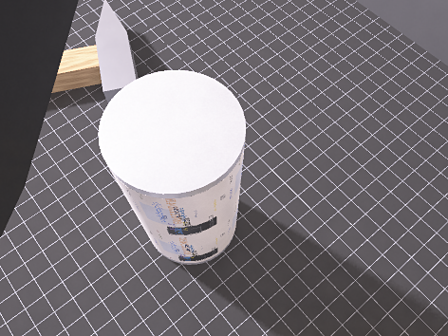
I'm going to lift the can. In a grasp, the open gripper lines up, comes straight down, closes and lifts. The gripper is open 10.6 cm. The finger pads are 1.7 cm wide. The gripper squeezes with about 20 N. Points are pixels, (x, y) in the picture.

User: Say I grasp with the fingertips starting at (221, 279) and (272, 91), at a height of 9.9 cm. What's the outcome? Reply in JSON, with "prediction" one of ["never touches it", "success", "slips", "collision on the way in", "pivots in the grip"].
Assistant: {"prediction": "slips"}
